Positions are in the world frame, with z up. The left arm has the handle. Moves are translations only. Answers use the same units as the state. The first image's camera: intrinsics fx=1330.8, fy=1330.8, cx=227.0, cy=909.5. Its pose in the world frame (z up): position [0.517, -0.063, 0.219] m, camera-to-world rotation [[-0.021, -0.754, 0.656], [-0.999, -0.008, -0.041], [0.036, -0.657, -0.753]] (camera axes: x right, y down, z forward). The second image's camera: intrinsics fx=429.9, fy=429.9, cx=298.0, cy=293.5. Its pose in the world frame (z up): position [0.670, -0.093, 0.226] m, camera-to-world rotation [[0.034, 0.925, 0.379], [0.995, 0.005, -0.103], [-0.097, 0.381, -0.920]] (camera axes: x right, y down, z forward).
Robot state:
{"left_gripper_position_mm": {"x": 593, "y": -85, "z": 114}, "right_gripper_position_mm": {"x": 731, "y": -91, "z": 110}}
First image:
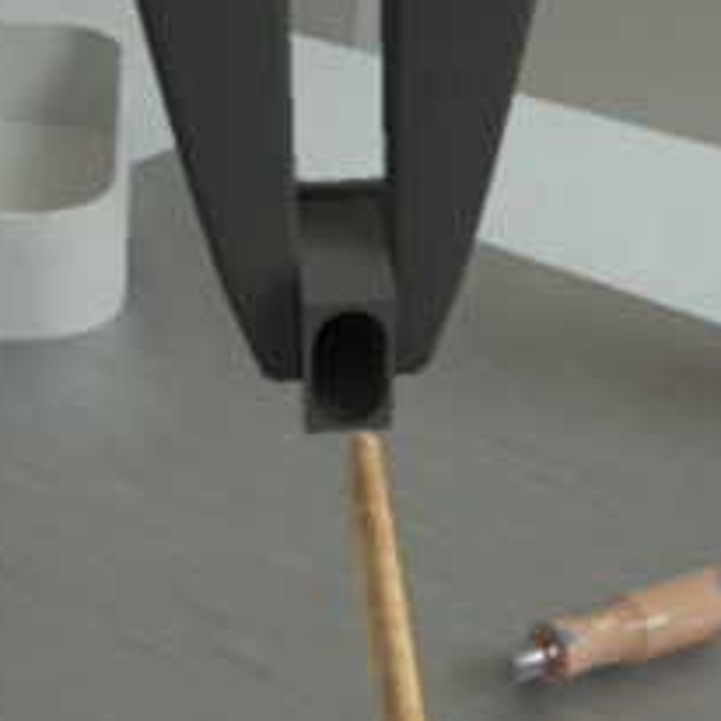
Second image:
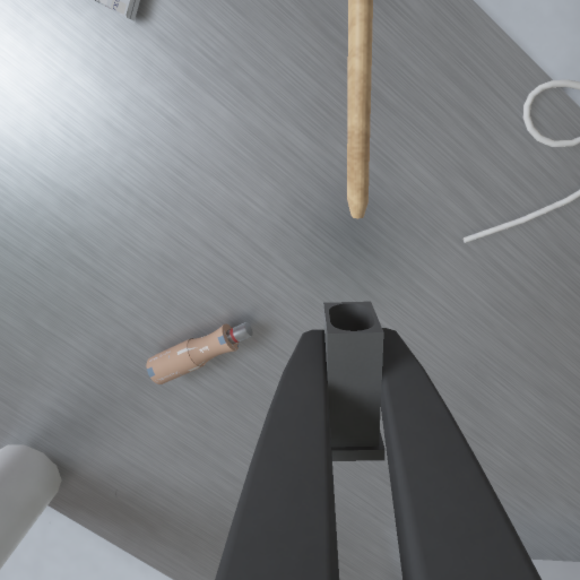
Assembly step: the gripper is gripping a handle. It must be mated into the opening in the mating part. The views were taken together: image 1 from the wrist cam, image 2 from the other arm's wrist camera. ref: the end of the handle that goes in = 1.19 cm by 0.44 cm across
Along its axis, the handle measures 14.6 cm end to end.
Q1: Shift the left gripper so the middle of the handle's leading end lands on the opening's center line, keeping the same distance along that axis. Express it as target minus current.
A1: {"x": 0, "y": -1, "z": -3}
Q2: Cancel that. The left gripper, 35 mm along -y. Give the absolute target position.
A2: {"x": 593, "y": -120, "z": 114}
